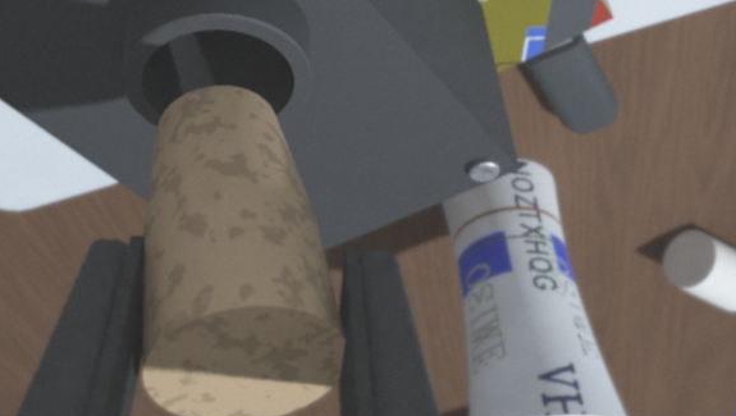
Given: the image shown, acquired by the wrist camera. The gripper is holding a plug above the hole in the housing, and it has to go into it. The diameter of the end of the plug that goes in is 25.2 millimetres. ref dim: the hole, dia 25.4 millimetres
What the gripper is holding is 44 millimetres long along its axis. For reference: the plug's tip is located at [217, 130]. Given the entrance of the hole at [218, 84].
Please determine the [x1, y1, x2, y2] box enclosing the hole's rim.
[141, 29, 294, 133]

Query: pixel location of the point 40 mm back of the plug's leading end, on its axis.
[243, 340]

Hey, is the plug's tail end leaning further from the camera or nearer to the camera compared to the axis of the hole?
nearer

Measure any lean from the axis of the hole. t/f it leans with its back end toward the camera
true

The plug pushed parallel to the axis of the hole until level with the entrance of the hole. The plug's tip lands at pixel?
[218, 83]

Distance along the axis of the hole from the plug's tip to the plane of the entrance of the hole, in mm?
10.1 mm

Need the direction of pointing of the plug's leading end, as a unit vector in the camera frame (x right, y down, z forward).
[-0.13, -0.69, 0.71]

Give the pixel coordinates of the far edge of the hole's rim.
[217, 133]

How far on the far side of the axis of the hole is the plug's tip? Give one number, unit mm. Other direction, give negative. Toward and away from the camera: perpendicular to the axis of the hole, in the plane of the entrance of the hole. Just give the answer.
-0.1

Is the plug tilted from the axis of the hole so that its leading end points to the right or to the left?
left
